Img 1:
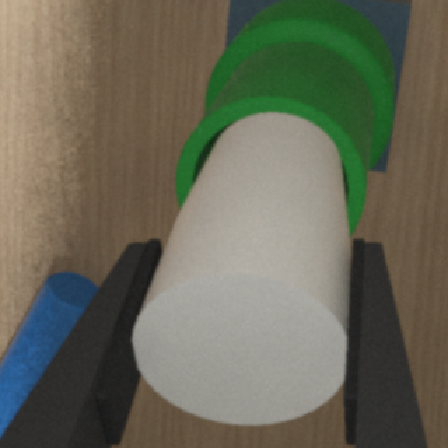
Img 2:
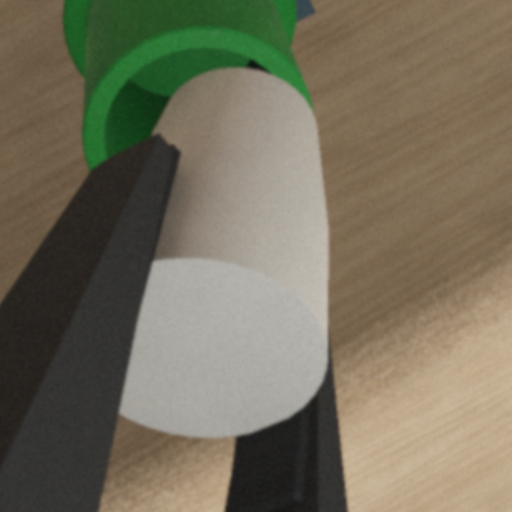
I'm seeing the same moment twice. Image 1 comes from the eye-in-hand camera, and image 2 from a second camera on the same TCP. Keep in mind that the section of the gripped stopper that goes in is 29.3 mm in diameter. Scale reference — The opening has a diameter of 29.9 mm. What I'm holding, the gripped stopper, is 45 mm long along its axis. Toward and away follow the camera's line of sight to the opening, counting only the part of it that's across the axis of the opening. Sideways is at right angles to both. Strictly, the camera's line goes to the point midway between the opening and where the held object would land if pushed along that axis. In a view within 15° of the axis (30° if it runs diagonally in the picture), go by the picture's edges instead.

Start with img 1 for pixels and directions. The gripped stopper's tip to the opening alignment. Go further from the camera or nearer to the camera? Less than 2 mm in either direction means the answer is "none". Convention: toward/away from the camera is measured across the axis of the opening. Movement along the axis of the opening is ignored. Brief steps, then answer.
Img 1: tip at [276, 166], opening at [270, 188]
Img 2: tip at [240, 131], opening at [201, 133]
Let g be the gap along the axis, d the offset away from img 1's camera, and s the offset to the right in img 1
s ≈ -0.3 mm
In img 1 it looks -4.2 mm out along the axis: 0.41 g + 0.91 d = -4.2
In img 2 it looks 6.0 mm across the axis (right is positive): -0.99 d + 0.11 s = 6.0
Solving: g = 3.3 mm, d = -6.1 mm
Answer: further
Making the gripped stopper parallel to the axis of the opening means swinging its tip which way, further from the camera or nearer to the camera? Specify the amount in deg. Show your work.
If it were straight, the gripped stopper would be seen about 23° from end-on
It's seen about 37° from end-on
Its rear end leans 37 - 23 = 14° further from the camera, so its tip points nearer to the camera
Answer: 14 degrees further
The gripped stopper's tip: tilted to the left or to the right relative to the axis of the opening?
left
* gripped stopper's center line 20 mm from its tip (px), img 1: [263, 239]
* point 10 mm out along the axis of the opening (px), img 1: [262, 210]
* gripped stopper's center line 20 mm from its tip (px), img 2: [224, 217]
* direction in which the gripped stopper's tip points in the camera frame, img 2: [0.00, -0.51, 0.86]
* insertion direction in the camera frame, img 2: [-0.23, -0.37, 0.90]
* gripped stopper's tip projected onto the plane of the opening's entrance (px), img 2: [238, 121]
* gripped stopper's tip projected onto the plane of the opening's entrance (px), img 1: [279, 160]
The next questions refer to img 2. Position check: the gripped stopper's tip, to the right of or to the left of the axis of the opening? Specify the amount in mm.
6.1 mm right
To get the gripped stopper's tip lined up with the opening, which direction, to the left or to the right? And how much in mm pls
6.1 mm left
